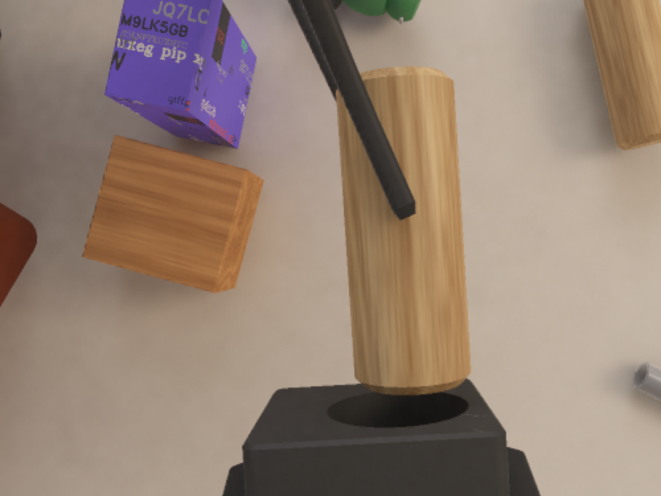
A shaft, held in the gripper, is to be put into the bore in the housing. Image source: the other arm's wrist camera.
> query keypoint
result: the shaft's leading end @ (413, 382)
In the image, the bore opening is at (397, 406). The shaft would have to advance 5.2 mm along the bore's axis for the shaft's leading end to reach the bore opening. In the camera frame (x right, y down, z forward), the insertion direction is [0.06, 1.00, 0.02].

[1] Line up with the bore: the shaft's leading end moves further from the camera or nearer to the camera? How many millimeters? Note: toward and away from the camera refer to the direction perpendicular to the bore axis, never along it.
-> 1.5 mm further
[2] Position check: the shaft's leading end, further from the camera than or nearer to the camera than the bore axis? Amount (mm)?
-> 1.5 mm nearer
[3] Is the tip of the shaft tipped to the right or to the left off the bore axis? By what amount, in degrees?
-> 0°
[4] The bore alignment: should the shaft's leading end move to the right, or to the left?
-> Left
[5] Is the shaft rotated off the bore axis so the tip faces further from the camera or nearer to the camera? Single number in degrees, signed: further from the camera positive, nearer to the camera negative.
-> 1
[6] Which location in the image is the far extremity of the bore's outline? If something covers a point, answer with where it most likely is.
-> (397, 390)
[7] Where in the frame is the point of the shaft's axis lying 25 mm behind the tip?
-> (405, 259)
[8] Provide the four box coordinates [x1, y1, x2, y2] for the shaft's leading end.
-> [365, 371, 461, 394]
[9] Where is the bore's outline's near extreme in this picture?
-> (397, 427)
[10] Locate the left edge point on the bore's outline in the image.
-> (327, 410)
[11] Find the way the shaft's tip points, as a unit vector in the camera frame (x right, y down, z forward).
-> [0.07, 1.00, 0.03]
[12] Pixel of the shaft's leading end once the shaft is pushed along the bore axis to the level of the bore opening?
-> (414, 408)
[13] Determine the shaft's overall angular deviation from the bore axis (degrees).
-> 1
